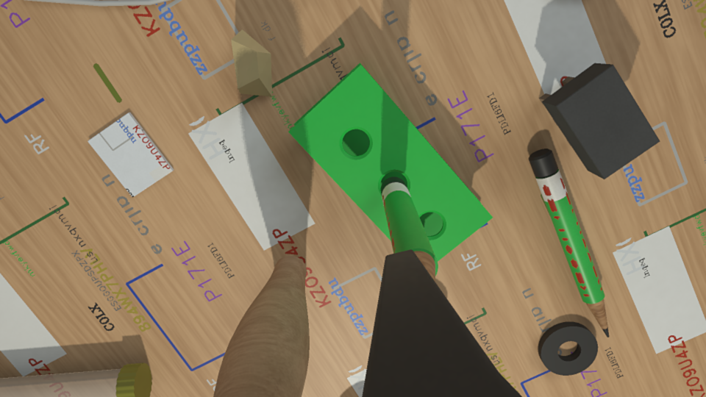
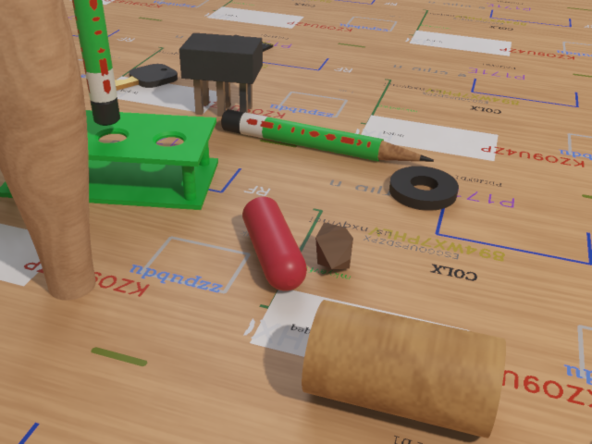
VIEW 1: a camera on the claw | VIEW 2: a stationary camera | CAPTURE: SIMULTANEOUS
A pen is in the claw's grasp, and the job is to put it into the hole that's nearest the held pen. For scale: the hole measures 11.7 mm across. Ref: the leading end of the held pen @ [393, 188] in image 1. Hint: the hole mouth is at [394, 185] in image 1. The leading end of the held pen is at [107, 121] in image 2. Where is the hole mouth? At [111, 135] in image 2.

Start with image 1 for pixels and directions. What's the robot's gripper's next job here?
Move the pen 1 mm right and 1 mm away from the camera. Then slide it straight in.
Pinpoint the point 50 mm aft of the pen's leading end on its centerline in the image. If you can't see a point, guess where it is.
[405, 228]
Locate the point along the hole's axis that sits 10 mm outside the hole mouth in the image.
[396, 191]
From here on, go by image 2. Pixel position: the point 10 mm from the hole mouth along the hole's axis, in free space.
[108, 113]
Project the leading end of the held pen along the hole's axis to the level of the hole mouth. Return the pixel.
[109, 135]
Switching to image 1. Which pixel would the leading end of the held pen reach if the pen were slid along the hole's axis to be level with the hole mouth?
[392, 184]
